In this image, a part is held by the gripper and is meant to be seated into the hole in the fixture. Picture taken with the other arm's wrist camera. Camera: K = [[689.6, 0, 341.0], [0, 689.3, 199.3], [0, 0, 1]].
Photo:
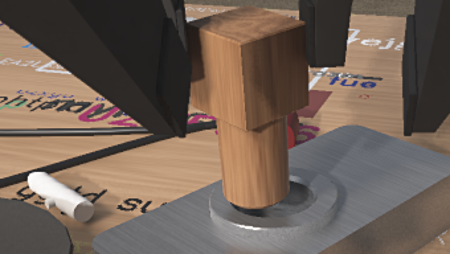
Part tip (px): (256, 194)
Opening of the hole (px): (273, 194)
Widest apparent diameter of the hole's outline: 80 px
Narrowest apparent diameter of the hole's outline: 39 px
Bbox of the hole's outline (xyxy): [233, 176, 313, 215]
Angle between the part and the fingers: 4 degrees
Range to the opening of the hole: 24.1 cm
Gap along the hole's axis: 3.1 mm
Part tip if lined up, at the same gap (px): (273, 187)
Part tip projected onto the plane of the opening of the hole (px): (257, 202)

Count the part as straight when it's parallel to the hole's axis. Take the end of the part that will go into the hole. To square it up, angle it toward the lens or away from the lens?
Toward the lens

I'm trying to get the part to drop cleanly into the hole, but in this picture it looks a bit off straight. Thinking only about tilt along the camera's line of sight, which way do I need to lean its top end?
Away from the camera

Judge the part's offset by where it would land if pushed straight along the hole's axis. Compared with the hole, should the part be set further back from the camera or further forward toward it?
Further back

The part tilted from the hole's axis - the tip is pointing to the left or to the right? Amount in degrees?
0 degrees
